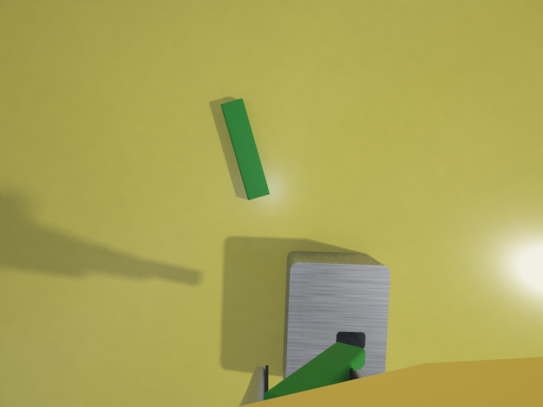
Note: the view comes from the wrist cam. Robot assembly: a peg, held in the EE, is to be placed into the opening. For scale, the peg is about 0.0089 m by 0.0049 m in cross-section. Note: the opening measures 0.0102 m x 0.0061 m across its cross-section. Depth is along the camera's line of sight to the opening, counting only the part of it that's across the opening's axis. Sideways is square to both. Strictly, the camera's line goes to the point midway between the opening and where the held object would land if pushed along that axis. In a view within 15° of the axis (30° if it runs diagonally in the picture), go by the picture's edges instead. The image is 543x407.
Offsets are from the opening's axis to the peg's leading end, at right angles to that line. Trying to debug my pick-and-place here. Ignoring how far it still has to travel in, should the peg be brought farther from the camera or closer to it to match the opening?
Farther
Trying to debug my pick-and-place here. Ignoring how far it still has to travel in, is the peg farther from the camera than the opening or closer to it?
Closer
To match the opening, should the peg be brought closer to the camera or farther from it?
Farther
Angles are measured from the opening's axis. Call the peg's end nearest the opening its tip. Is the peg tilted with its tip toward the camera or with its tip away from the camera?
It's tilted 23° with its tip away from the camera.
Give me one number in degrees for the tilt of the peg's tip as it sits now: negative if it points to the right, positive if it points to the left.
-24°
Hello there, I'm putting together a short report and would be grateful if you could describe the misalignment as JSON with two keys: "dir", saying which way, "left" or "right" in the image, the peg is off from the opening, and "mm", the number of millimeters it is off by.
{"dir": "left", "mm": 2.3}
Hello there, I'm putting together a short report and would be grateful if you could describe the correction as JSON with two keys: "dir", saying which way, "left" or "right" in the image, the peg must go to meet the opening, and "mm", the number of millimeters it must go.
{"dir": "right", "mm": 2.3}
